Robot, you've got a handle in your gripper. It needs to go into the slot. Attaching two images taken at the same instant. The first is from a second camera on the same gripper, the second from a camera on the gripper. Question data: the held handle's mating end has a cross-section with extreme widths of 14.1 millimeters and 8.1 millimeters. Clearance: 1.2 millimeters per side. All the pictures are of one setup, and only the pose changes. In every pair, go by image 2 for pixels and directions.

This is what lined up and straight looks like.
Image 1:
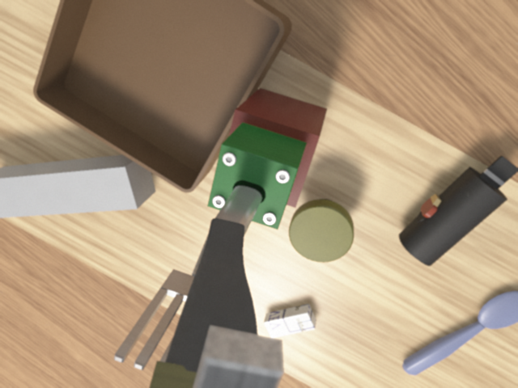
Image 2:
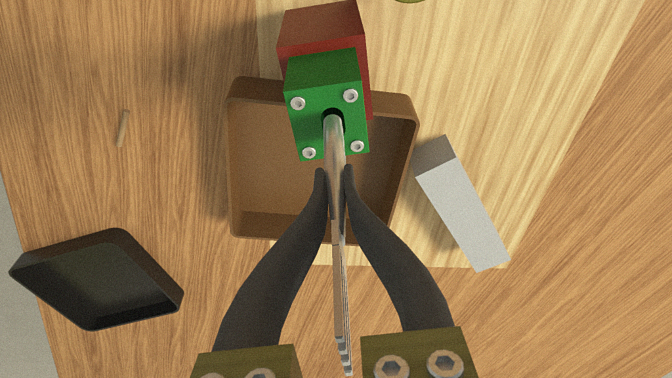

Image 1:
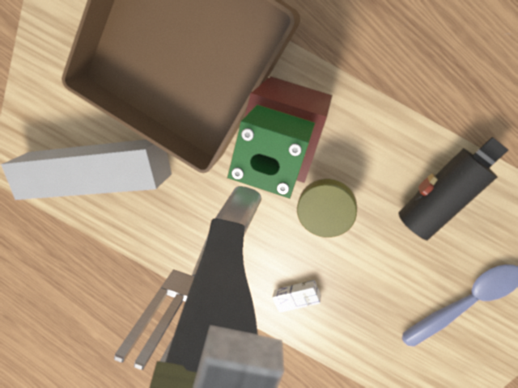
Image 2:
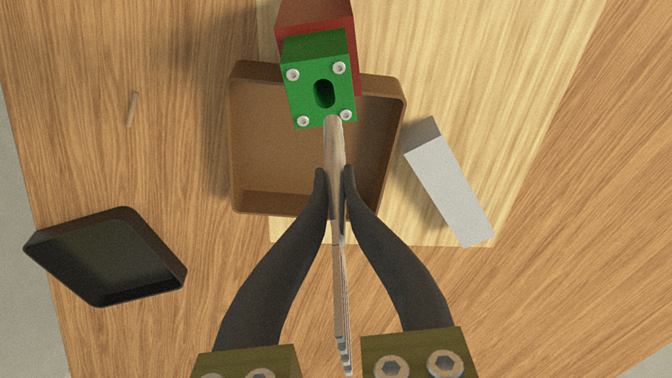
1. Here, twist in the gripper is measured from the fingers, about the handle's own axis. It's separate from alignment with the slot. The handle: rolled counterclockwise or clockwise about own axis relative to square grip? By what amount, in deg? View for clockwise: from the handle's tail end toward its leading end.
0°

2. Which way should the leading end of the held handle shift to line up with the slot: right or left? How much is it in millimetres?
4 mm left

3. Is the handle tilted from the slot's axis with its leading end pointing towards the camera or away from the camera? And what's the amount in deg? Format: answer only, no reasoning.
0°

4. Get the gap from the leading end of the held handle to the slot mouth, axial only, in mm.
30

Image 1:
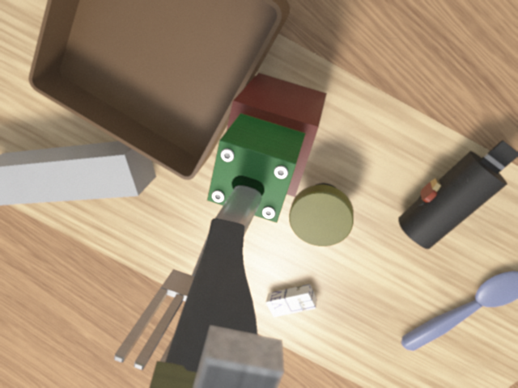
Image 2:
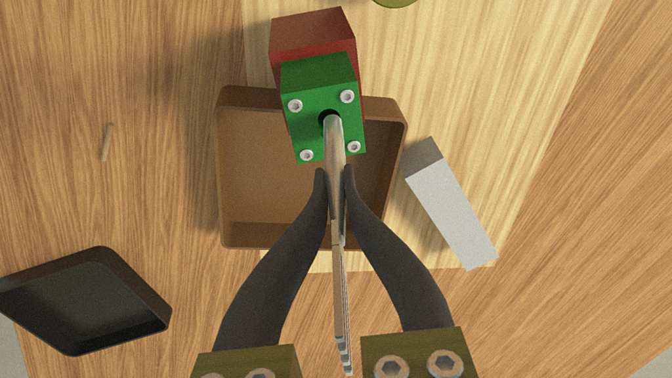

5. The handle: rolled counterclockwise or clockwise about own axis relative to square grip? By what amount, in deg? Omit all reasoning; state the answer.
0°

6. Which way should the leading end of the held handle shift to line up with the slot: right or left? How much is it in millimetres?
2 mm left

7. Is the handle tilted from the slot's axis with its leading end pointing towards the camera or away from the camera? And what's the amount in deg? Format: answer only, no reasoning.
1° towards

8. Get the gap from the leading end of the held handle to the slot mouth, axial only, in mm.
2

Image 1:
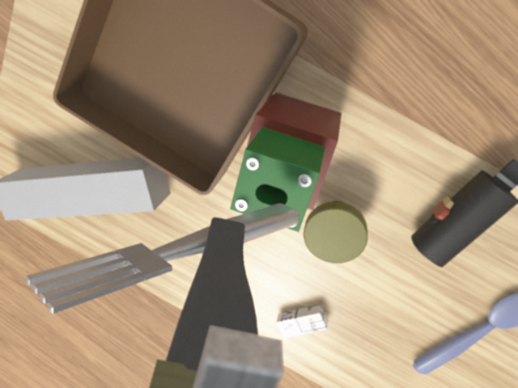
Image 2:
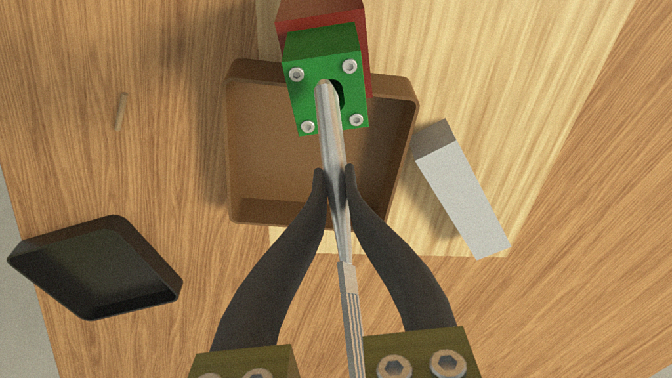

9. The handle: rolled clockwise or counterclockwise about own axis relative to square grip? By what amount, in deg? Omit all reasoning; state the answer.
10° counterclockwise

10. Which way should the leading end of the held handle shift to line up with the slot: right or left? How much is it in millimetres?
3 mm right

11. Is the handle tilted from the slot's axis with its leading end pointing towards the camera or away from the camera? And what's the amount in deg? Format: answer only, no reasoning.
33° towards

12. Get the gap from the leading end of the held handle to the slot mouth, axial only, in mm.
13

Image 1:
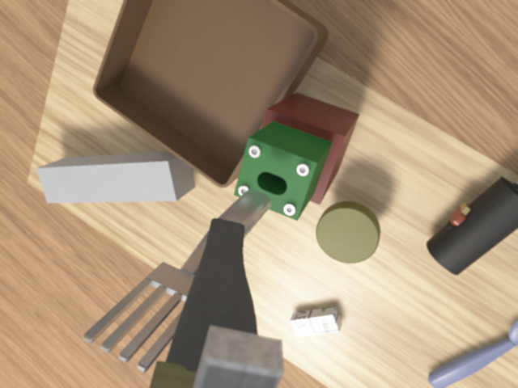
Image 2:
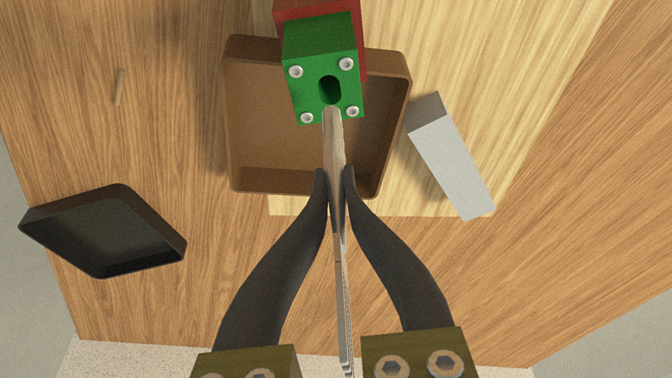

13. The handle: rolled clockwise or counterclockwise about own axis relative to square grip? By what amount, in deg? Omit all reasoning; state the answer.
0°

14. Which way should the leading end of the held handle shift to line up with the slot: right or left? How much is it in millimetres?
0 mm

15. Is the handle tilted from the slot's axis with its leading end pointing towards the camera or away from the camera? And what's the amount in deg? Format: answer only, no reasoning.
0°

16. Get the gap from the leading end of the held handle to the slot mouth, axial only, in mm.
18
